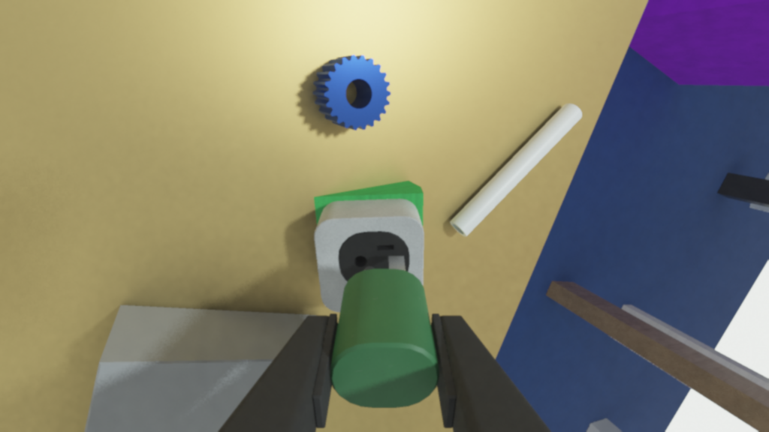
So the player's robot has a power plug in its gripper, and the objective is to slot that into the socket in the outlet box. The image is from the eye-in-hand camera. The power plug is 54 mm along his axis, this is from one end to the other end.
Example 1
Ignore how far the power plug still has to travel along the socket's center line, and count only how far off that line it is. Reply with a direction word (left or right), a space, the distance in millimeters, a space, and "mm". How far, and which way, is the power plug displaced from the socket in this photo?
right 4.1 mm
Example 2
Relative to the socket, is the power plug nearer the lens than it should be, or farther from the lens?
Farther
